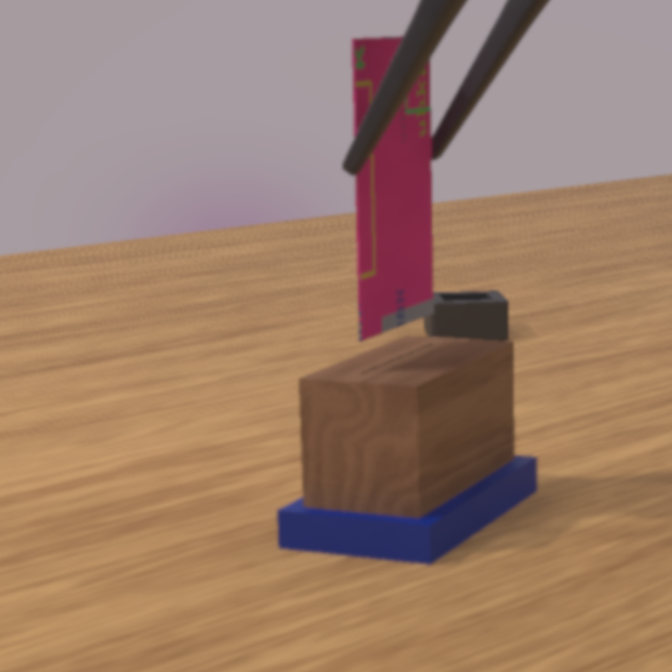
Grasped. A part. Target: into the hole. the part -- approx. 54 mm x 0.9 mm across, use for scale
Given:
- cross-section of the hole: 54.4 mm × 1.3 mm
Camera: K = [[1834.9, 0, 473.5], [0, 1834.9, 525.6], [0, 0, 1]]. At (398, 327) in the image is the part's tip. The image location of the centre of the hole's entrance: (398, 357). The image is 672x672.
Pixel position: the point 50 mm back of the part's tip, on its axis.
(394, 161)

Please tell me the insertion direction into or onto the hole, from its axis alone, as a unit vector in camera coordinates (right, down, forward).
[0.01, 0.96, 0.27]

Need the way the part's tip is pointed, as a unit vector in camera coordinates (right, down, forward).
[0.01, 0.96, 0.27]

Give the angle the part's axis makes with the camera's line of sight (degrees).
80.3 deg

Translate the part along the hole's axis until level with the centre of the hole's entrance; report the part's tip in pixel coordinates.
(398, 357)

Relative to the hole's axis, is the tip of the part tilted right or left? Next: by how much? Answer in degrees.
Left, 0.1 deg

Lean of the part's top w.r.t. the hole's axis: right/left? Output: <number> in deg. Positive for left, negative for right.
-0.1

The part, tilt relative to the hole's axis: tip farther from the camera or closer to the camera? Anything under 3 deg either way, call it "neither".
neither

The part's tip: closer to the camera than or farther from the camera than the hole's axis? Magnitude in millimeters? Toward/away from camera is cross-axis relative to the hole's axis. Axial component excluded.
Hard to tell from this view: somewhere between 4.0 mm closer and 9.0 mm farther. I'd look again from closer, or from another side.

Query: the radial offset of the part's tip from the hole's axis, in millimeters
0.0 mm
